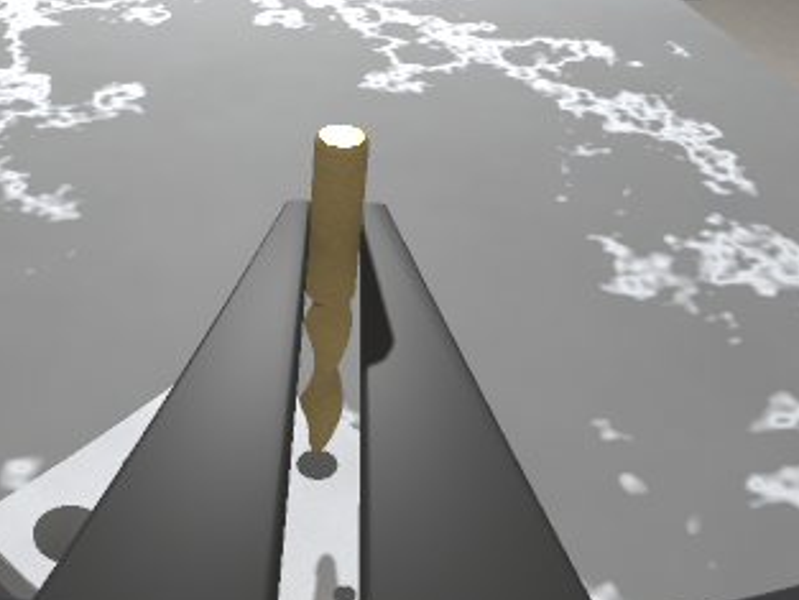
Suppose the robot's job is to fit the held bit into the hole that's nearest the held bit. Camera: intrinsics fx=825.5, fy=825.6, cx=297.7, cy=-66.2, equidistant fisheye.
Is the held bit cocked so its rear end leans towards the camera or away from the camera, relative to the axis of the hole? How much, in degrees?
0°
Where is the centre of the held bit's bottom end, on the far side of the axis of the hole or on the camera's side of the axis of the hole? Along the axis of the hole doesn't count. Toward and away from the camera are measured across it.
Camera's side
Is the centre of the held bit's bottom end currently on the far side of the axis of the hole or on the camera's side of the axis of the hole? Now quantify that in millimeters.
Camera's side, 4 mm
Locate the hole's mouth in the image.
(317,464)
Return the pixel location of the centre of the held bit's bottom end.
(317,436)
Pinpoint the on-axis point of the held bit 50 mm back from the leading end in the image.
(333,248)
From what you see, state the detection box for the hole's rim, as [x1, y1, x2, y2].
[296, 449, 337, 479]
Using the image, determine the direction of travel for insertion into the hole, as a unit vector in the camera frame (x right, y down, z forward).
[-0.04, 0.97, 0.26]
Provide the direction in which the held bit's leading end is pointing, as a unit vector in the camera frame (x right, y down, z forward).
[-0.04, 0.96, 0.26]
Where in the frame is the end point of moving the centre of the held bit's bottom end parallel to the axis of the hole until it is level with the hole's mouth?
(314,476)
